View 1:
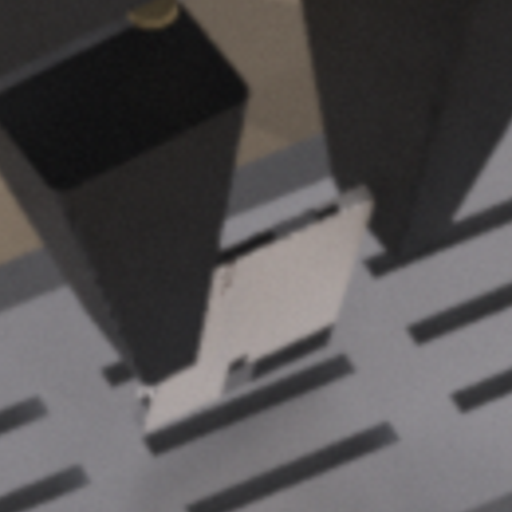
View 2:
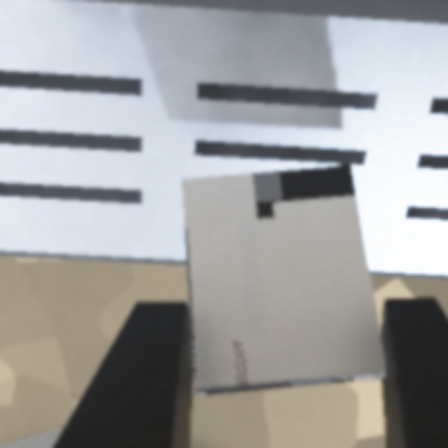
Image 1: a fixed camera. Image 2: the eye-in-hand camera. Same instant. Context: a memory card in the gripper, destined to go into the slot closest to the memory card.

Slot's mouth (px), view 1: (249, 404)
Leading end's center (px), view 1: (230, 382)
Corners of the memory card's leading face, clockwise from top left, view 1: (132, 419), (316, 332), (326, 346), (142, 434)
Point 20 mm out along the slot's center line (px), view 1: (242, 293)
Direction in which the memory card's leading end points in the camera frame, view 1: [-0.19, 0.48, 0.86]
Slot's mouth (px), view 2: (280, 152)
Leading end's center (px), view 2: (266, 174)
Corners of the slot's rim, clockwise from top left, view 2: (194, 139), (367, 150), (364, 165), (194, 155)
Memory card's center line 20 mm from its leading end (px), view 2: (281, 299)
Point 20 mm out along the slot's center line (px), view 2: (282, 255)
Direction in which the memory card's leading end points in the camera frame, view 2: [-0.10, -0.81, 0.58]
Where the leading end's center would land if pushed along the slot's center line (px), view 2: (266, 151)
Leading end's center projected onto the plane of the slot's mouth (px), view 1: (231, 410)
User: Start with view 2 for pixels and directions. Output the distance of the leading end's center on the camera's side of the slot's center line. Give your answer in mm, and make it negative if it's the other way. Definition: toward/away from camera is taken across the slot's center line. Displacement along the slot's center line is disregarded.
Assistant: 0
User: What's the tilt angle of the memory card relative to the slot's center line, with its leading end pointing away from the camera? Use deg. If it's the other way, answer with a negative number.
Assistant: -12
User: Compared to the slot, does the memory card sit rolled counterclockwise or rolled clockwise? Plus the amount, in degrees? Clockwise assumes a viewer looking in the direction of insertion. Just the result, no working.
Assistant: 6 deg counterclockwise
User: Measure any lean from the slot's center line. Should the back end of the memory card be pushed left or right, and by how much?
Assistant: Left, 5°
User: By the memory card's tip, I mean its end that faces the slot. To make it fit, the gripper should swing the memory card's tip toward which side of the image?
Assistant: Right
